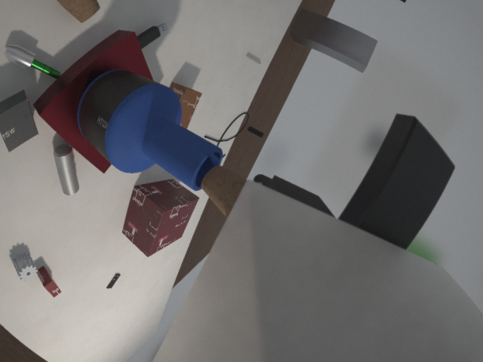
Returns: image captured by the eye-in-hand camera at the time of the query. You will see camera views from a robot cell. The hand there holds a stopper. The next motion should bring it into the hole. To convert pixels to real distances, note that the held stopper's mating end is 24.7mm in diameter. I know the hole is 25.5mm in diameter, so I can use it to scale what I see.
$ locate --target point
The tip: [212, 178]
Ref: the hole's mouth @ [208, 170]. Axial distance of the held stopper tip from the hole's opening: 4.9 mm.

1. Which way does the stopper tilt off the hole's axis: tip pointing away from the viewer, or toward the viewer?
away
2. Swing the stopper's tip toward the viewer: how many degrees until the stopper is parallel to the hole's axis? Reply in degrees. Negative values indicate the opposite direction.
8
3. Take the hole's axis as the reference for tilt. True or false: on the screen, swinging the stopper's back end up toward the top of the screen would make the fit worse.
False
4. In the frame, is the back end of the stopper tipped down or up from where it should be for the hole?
down
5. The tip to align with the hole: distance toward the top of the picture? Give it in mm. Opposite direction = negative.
2.8
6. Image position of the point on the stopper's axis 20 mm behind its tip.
[235, 197]
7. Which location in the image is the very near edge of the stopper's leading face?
[206, 173]
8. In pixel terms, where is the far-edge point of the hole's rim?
[214, 173]
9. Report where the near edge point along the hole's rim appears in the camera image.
[201, 165]
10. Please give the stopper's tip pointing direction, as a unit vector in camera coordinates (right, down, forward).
[-0.74, -0.57, 0.36]
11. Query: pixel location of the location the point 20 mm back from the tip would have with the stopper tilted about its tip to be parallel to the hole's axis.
[238, 194]
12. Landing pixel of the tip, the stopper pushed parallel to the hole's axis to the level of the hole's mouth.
[206, 174]
